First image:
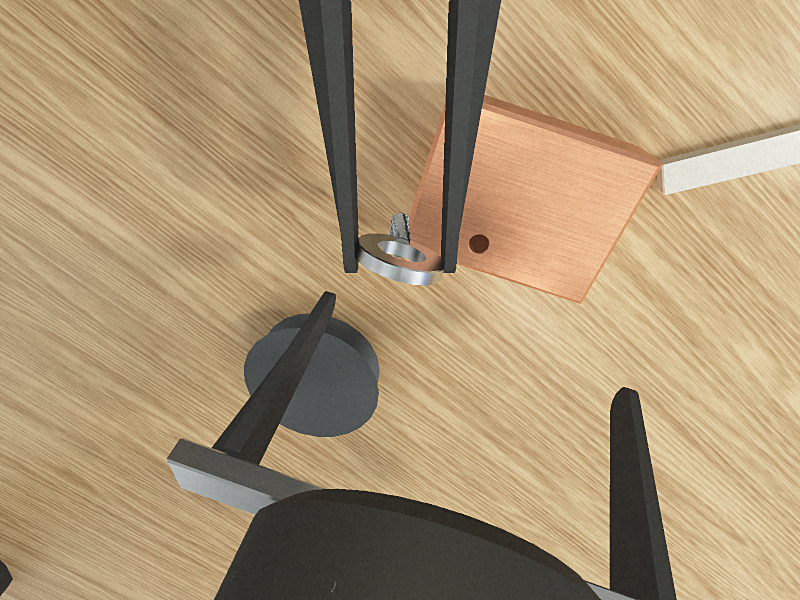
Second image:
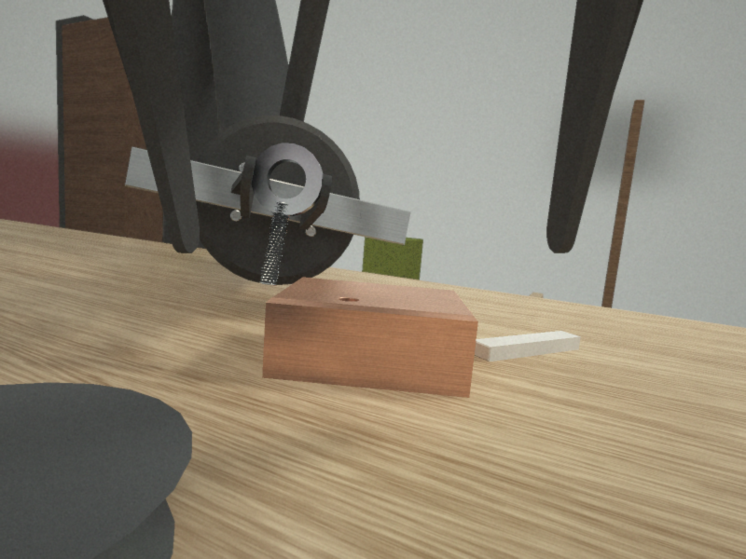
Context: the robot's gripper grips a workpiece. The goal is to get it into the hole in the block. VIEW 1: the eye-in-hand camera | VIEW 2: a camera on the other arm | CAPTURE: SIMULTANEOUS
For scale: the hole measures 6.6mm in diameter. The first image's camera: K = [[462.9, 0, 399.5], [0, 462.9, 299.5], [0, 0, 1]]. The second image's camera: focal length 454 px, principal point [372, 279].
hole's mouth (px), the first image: [478, 244]
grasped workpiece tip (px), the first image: [400, 221]
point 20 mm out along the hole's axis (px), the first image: [479, 270]
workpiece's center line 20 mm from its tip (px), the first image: [400, 240]
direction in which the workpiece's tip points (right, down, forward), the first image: [0.00, -0.42, 0.91]
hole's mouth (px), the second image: [348, 299]
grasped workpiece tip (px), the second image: [268, 284]
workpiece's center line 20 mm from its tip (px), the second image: [279, 224]
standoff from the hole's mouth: 2.6 mm
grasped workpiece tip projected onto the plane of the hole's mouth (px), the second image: [267, 292]
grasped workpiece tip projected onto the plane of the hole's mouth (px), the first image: [401, 218]
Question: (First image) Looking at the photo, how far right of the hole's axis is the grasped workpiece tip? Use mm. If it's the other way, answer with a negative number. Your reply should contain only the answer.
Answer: -26.3
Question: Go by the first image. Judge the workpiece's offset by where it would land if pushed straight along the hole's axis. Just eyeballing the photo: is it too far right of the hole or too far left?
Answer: It's too far left.
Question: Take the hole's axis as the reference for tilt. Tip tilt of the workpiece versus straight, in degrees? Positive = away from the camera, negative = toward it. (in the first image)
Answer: +5.6°
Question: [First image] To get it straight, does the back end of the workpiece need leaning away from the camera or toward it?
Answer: Away from the camera
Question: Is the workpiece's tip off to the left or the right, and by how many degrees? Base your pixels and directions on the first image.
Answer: The left, 7.2°
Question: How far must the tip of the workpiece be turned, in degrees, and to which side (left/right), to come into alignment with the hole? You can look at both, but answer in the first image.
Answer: 7.2 degrees, right
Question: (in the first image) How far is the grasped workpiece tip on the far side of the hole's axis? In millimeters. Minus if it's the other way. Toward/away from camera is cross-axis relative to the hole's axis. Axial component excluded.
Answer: -4.5
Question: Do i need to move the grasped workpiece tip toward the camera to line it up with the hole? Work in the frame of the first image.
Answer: no
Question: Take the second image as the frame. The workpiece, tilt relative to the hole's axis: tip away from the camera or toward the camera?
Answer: toward
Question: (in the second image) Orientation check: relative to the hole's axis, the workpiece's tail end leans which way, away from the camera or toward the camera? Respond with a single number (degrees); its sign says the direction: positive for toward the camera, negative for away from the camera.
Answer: -5.5
